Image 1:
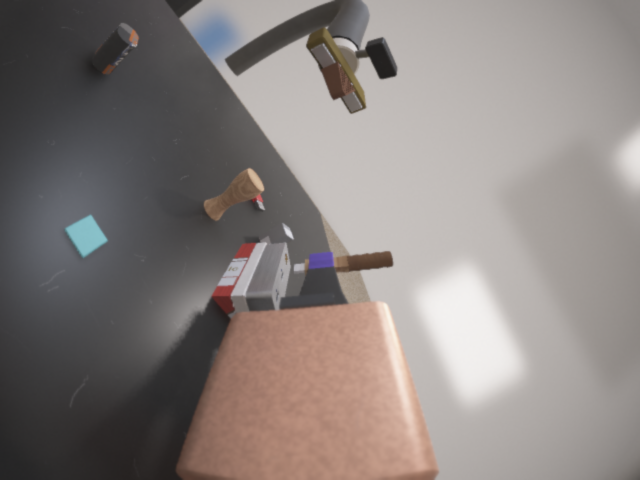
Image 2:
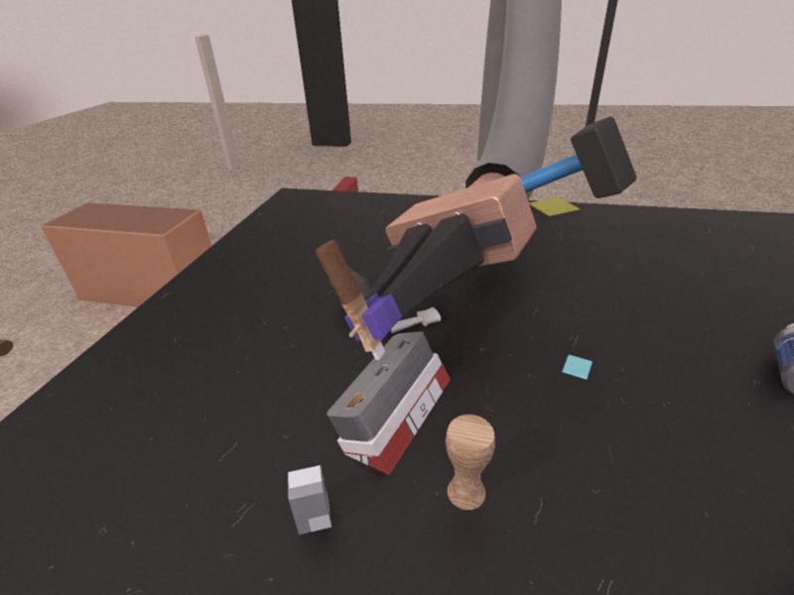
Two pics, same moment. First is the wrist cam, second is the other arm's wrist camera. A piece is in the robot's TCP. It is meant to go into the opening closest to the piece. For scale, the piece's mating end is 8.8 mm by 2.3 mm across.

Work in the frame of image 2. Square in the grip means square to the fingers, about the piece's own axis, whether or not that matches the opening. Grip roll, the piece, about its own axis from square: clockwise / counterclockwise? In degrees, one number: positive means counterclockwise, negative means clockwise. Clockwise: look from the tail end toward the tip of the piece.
7
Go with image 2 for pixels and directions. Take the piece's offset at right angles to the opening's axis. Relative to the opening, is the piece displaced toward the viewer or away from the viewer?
Toward the viewer
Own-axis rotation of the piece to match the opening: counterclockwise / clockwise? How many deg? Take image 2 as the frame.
7° clockwise
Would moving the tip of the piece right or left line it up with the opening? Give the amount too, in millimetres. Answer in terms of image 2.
4.0 mm left
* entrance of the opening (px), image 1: (282,275)
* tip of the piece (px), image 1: (294,268)
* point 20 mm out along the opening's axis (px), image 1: (307,273)
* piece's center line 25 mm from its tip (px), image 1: (327,265)
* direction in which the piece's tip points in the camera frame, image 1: [-0.99, 0.10, 0.05]
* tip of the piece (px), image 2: (380,355)
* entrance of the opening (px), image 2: (380,370)
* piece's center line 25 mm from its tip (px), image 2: (363,320)
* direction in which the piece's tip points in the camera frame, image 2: [0.40, 0.85, 0.33]
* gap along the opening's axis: 10.3 mm
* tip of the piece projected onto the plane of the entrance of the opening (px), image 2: (387,369)
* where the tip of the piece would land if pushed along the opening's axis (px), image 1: (281,270)
